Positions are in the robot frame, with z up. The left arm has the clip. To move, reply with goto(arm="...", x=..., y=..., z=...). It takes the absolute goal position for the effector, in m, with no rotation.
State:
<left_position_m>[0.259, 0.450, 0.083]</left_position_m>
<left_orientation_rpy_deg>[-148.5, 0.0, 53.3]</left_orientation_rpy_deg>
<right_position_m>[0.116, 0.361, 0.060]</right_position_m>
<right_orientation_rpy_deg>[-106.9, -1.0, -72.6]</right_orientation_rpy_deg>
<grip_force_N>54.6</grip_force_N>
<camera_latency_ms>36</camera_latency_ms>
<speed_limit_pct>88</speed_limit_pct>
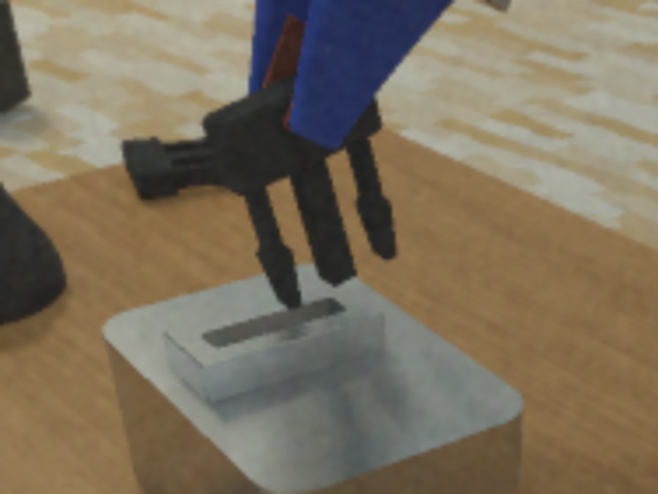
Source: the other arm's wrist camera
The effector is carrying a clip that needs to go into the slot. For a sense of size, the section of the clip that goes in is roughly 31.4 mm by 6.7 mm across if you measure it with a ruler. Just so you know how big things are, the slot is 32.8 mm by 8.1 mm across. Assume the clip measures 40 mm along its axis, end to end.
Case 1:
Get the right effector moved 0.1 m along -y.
goto(arm="right", x=0.116, y=0.261, z=0.060)
